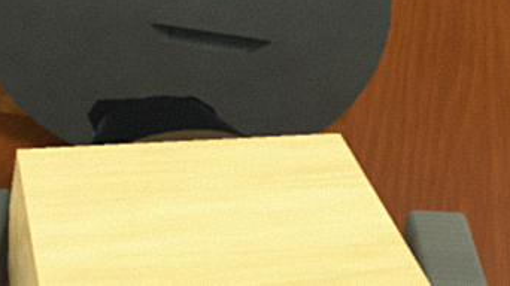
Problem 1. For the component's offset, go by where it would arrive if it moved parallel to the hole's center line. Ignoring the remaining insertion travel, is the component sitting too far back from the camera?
Yes.
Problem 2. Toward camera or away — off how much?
1 mm away from the camera.
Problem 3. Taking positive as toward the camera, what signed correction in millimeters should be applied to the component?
+1 mm
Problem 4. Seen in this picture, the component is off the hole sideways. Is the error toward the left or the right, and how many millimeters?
Toward the left, 12 mm
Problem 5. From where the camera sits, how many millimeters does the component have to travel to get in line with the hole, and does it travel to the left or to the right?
12 mm, to the right
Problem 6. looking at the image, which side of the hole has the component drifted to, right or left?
left
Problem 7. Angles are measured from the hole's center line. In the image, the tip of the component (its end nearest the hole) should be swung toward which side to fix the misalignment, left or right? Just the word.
right
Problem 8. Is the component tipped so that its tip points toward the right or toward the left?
Its tip points toward the left.
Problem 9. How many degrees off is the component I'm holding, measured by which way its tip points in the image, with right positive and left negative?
-18°
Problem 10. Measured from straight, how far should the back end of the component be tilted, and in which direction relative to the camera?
2°, toward the camera
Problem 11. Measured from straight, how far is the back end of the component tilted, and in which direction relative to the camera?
2°, away from the camera
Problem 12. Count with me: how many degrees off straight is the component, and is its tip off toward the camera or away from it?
2 degrees, toward the camera.
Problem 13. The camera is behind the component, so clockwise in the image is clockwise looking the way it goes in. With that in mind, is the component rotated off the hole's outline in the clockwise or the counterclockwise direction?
It's rotated off in the clockwise direction.
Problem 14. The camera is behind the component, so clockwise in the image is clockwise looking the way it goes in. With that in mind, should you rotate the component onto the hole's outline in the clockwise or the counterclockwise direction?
Rotate it in the counterclockwise direction.
